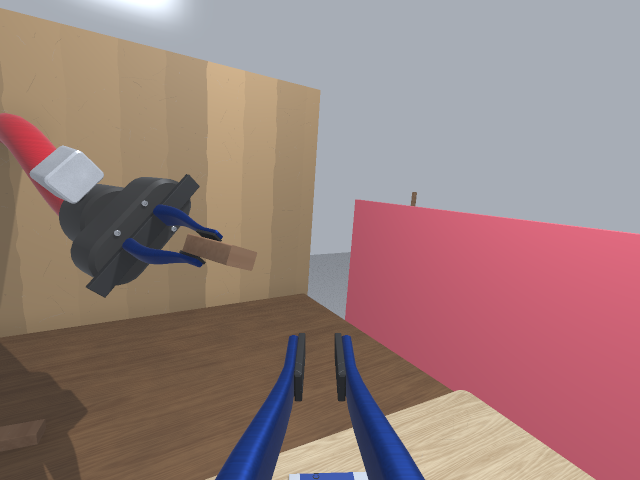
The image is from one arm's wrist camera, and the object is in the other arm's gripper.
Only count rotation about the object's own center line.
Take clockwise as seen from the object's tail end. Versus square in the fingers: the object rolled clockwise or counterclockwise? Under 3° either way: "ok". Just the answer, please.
Clockwise
